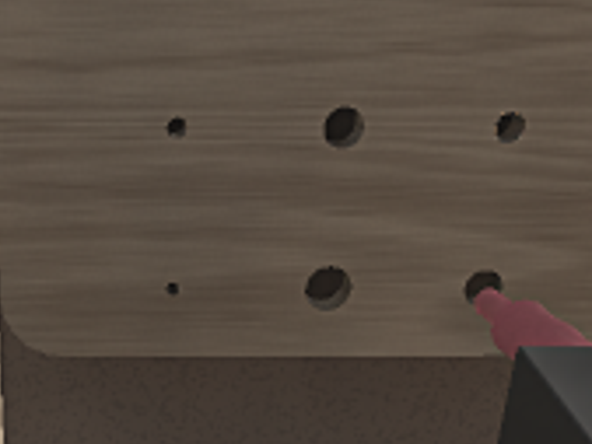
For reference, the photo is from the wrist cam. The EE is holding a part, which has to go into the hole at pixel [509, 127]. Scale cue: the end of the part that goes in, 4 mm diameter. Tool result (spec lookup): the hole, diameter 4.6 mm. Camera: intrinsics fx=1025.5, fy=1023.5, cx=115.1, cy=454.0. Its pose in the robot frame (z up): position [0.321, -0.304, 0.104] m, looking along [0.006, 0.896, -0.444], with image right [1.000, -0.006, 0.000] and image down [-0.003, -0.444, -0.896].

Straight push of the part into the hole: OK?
No. Tilt the part's back end 3° down in the image, pivoting on its leading end. Shift the part 9.1 mm right and 20.3 mm up in the image. Then slide it straight in.

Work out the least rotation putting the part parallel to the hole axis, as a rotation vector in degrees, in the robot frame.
[3, 0, 1]

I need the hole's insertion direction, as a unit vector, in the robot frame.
[0.00, 1.00, 0.00]

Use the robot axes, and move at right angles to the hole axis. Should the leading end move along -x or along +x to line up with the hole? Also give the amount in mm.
+x, 9.1 mm

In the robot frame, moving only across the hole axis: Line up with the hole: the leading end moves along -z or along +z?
+z

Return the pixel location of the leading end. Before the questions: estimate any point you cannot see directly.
[487, 302]

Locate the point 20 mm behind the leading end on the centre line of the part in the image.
[538, 342]

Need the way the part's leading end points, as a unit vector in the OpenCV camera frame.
[0.01, -0.39, 0.92]

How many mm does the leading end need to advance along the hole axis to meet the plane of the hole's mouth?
26.6 mm

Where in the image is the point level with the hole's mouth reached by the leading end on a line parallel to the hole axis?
[435, 253]

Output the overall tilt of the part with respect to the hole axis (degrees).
4°
